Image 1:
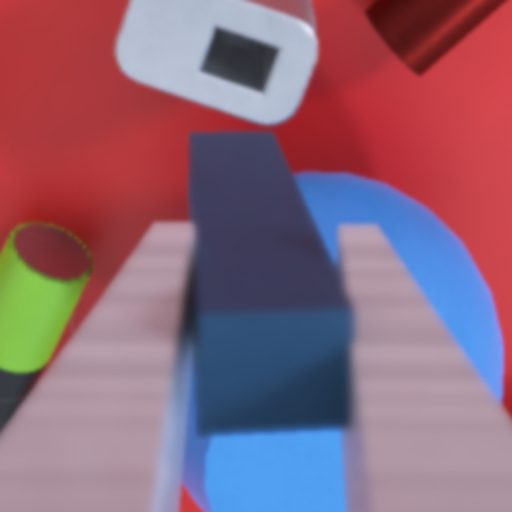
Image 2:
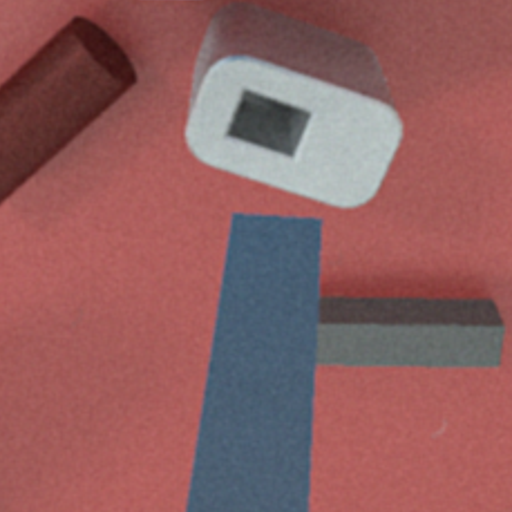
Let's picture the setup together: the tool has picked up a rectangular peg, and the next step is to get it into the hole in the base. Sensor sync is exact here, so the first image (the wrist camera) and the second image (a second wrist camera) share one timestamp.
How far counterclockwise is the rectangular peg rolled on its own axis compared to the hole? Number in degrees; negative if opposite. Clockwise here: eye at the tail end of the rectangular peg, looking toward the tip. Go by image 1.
19
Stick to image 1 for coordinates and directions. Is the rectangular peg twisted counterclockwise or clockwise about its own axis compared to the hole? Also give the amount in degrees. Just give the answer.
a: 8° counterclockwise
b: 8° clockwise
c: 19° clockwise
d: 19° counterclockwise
d
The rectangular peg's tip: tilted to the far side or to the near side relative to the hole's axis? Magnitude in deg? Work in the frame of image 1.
14° to the far side
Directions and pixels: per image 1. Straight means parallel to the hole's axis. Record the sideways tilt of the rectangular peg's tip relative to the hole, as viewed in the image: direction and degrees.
Left, 4°
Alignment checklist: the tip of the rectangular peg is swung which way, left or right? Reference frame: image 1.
left
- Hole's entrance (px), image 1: [239, 61]
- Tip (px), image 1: [230, 162]
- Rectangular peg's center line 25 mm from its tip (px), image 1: [241, 213]
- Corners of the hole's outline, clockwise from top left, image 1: [216, 28], [279, 50], [263, 94], [199, 72]
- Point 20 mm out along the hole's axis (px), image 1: [235, 108]
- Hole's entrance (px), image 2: [269, 125]
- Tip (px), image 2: [276, 239]
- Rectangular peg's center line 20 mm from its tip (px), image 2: [264, 358]
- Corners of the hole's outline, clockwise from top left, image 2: [244, 91], [312, 114], [293, 159], [226, 137]
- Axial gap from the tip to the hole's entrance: 38.0 mm
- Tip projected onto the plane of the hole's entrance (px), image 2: [269, 125]
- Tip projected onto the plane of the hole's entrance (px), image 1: [239, 62]
